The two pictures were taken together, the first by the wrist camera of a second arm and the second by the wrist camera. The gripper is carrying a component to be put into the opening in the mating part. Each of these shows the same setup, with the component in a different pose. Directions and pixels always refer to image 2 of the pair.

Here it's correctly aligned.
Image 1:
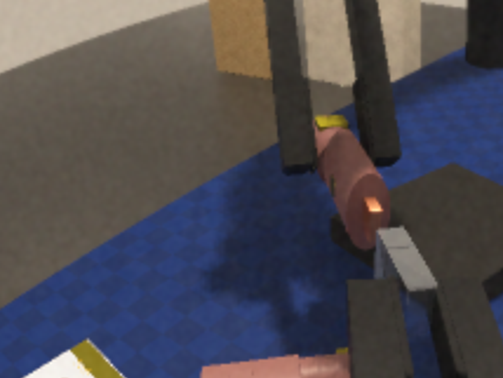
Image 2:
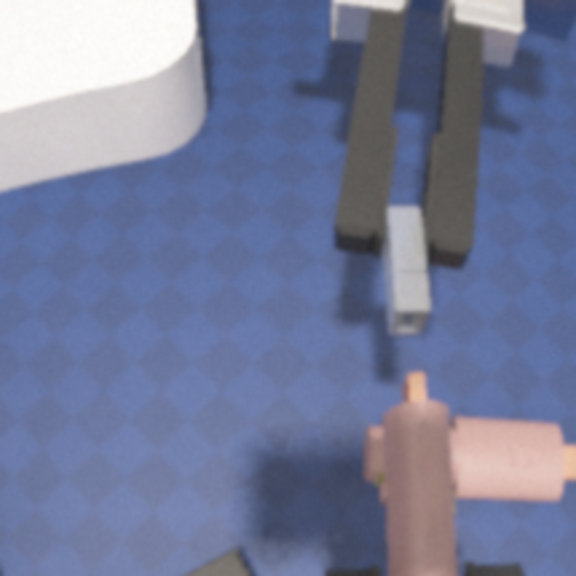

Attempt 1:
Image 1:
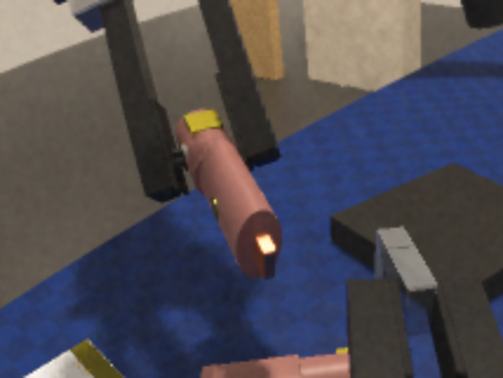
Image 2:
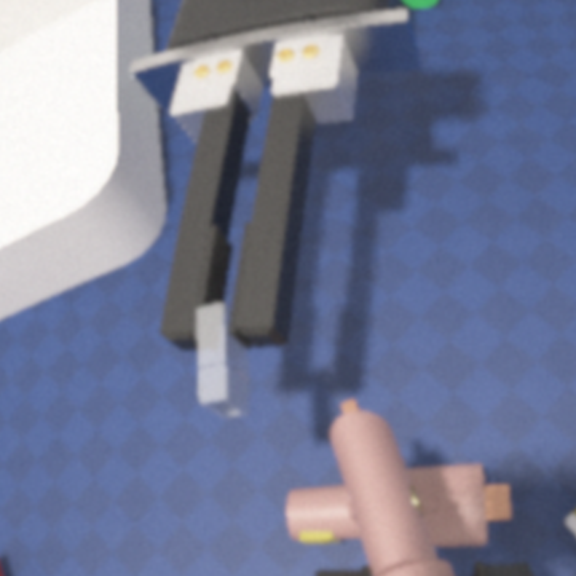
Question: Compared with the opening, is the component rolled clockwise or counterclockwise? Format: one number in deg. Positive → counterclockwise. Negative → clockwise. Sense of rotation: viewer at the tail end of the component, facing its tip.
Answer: 1

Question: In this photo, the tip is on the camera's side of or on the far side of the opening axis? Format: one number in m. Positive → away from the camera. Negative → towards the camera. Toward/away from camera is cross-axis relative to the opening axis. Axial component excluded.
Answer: -0.0070

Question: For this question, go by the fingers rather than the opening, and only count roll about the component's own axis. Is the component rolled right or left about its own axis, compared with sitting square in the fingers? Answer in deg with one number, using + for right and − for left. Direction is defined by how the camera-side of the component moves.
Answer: -20

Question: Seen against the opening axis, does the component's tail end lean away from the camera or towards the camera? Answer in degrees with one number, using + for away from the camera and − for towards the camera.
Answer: -16
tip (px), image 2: [354, 411]
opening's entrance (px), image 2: [225, 409]
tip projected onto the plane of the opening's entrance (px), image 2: [352, 391]

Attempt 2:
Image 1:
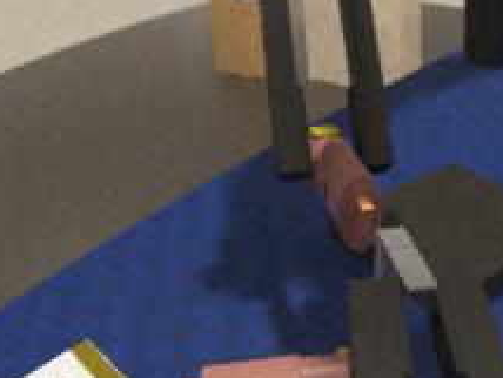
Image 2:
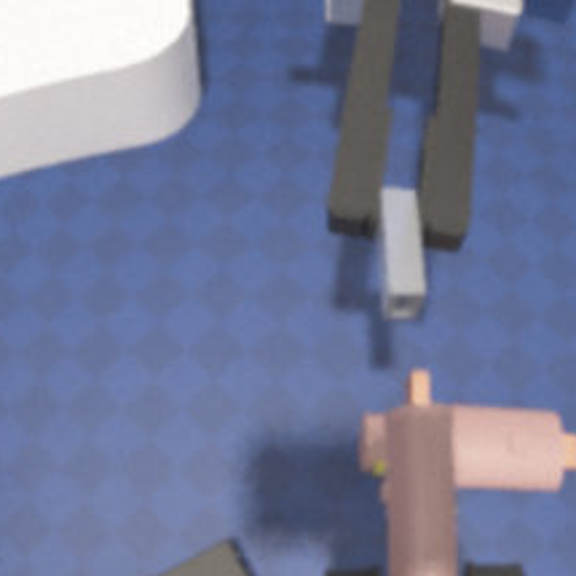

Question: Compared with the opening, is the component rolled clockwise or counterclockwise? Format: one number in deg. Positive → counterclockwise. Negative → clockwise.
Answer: 0

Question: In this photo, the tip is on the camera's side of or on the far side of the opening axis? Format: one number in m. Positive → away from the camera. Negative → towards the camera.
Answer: 0.0010

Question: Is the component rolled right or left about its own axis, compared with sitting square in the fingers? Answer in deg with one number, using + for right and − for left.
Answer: 0

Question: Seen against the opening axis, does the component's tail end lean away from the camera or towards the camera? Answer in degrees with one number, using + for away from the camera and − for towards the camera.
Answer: 4
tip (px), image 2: [415, 376]
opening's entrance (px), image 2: [403, 306]
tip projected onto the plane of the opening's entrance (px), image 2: [410, 308]

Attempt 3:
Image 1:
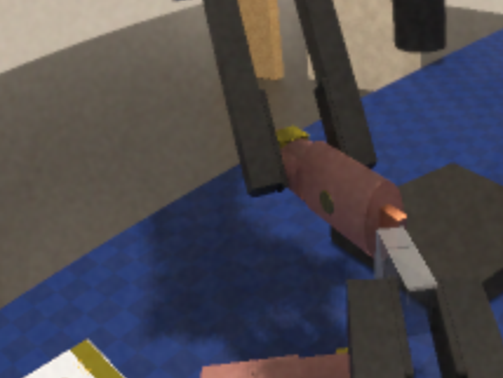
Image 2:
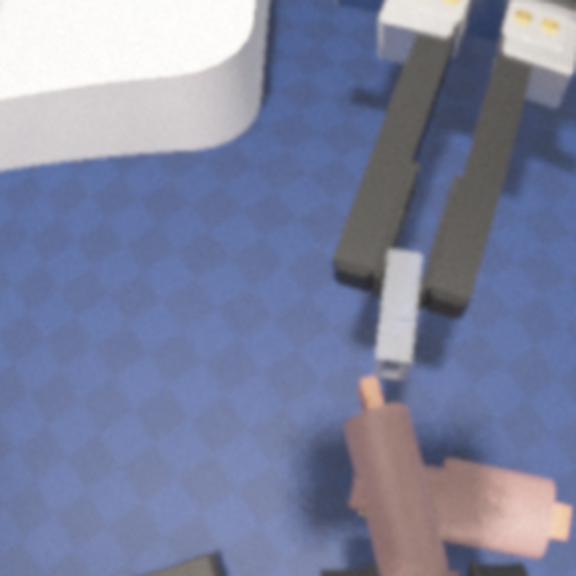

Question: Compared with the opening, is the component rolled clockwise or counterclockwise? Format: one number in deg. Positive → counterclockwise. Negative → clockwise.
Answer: -2

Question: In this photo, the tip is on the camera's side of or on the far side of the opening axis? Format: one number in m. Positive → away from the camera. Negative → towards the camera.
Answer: -0.0023

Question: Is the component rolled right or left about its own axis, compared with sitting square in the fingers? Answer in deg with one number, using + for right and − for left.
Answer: 0
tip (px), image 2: [366, 383]
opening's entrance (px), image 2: [391, 370]
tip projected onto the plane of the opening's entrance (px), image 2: [368, 364]
